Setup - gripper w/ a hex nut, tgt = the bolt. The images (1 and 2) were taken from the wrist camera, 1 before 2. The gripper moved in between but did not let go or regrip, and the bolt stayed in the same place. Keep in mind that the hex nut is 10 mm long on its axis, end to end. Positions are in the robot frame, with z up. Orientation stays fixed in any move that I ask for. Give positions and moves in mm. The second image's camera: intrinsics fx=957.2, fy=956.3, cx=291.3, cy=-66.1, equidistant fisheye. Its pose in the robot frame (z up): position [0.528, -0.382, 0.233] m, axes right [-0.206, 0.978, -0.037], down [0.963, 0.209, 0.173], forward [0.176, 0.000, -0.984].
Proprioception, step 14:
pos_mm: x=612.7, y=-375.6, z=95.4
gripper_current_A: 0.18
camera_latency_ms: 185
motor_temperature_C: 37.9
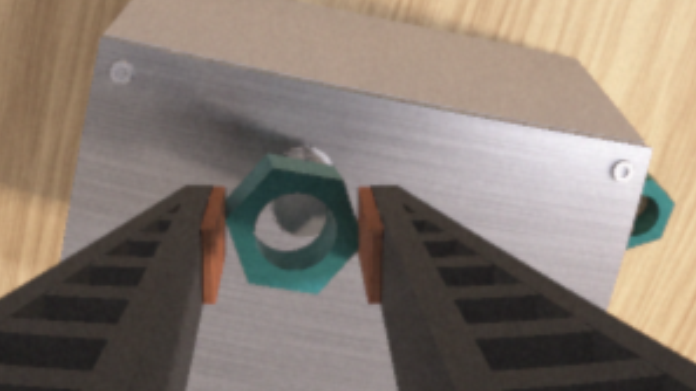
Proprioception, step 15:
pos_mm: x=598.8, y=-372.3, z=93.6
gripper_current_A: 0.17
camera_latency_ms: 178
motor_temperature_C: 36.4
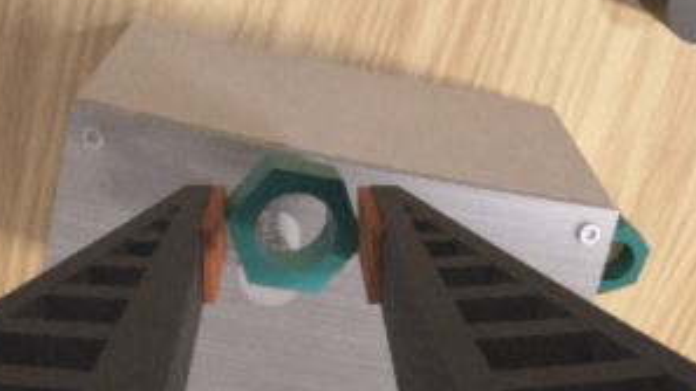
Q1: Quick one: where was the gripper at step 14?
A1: x=612.7, y=-375.6, z=95.4
